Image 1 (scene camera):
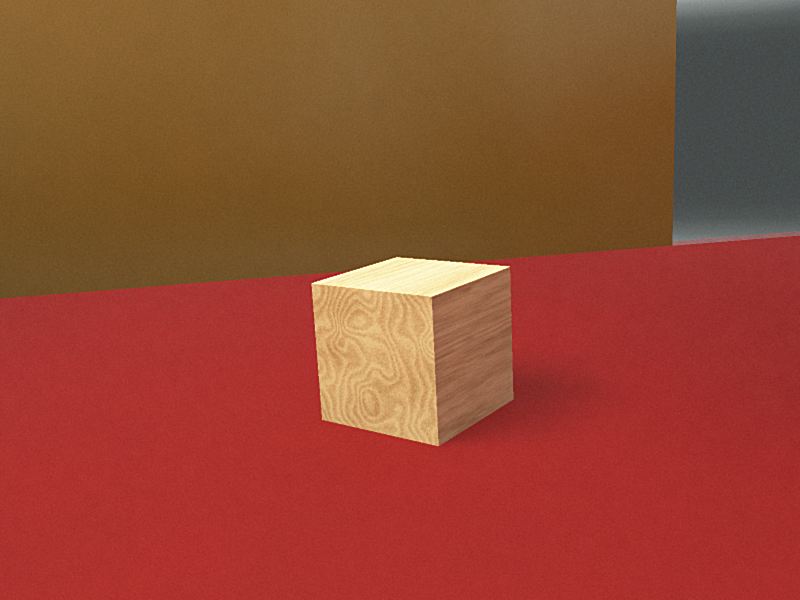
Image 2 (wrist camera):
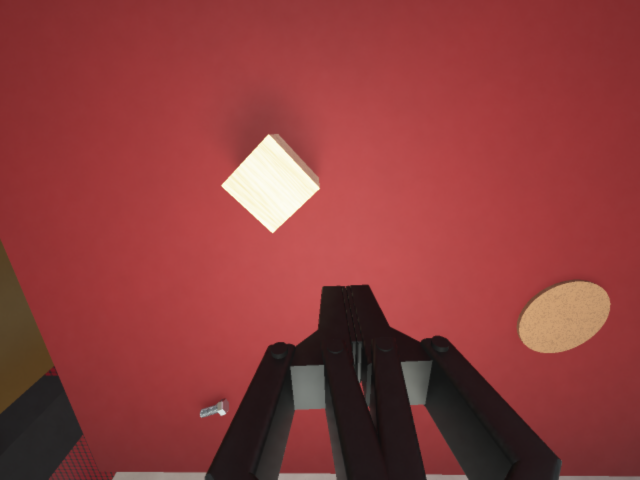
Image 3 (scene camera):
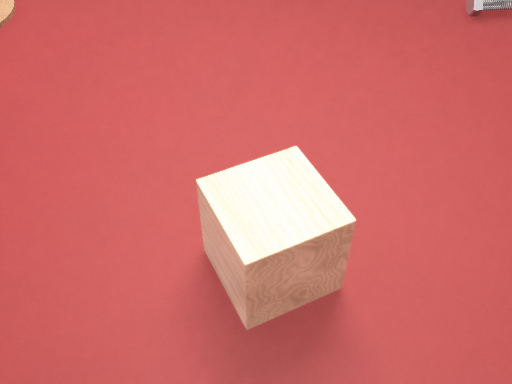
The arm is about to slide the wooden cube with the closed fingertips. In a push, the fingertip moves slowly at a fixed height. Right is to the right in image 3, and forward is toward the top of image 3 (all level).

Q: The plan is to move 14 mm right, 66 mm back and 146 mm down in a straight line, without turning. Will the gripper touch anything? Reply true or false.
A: true
